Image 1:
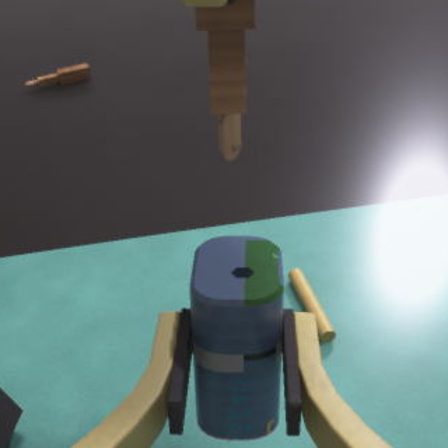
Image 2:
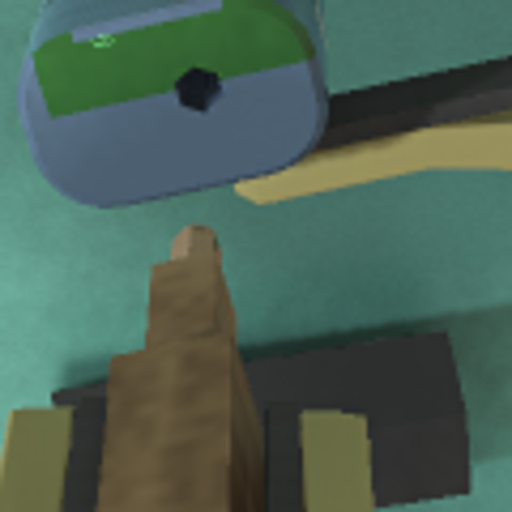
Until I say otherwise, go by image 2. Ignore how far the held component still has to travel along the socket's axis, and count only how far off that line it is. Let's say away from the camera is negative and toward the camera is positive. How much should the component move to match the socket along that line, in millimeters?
+1.8 mm
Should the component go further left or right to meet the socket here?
left
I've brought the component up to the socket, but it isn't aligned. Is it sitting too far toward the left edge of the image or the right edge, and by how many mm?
The right edge, 1.0 mm
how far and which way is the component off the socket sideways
1.0 mm right
